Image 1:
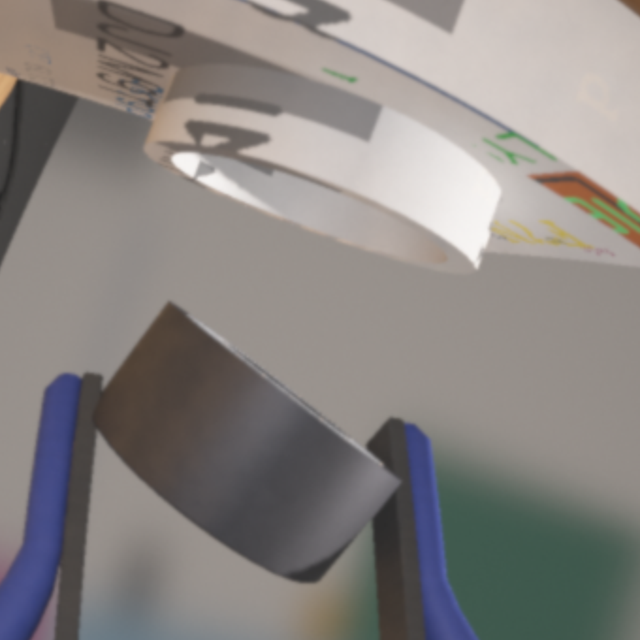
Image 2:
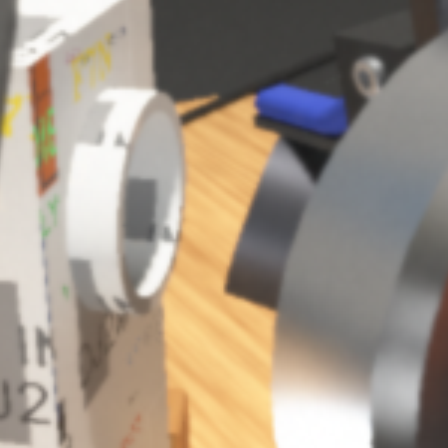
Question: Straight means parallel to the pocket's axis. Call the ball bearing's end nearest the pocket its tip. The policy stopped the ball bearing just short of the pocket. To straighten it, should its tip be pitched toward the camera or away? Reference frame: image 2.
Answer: Its tip should be pitched away from the camera.
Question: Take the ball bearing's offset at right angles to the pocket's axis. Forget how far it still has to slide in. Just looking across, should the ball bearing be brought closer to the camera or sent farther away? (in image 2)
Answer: farther away
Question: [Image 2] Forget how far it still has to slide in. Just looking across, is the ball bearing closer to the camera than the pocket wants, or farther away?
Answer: closer
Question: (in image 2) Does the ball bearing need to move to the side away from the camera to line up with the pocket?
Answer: Yes
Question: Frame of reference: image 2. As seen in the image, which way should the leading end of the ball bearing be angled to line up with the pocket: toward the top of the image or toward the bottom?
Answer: bottom
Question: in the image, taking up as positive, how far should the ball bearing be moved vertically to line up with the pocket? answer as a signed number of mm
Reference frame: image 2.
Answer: -1.1 mm
